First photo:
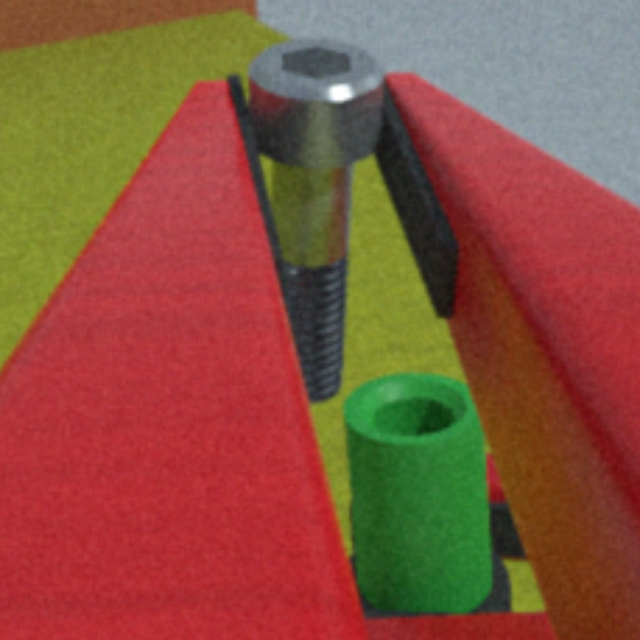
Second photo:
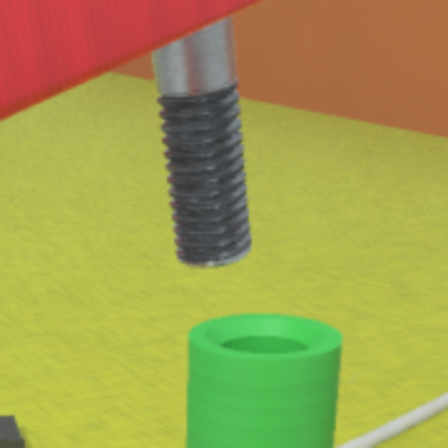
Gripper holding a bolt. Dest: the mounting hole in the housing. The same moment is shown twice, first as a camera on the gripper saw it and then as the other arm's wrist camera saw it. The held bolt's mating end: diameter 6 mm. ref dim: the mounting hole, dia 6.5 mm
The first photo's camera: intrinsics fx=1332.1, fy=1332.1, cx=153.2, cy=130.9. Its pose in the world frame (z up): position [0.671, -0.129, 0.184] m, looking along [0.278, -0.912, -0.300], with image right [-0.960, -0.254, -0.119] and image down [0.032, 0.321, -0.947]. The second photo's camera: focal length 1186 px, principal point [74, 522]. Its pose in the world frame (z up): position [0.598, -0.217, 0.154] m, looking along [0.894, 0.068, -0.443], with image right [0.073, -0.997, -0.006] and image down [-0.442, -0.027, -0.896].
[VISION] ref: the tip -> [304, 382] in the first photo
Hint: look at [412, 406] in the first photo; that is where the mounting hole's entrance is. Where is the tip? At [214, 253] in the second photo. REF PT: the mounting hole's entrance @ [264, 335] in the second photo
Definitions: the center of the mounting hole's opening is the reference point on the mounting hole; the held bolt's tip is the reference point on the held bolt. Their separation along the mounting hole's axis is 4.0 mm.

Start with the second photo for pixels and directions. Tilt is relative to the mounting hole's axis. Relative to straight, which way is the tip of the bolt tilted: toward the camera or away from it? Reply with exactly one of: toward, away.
away

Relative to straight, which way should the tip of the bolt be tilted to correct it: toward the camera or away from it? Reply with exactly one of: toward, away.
toward

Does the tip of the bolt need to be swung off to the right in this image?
No.

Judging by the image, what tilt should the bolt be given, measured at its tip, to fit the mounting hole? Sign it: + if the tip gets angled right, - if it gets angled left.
-7°

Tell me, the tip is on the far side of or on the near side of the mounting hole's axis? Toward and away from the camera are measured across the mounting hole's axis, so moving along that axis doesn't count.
far side

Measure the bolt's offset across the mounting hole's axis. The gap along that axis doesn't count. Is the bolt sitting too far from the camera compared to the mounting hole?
Yes
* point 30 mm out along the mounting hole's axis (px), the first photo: [386, 46]
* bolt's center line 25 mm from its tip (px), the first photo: [314, 96]
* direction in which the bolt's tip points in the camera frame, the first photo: [0.02, 0.88, 0.47]
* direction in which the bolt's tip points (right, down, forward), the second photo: [0.16, 0.82, 0.54]
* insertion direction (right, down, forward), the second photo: [0.02, 0.90, 0.44]
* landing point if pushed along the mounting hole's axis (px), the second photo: [212, 305]
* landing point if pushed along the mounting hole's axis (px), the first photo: [309, 427]
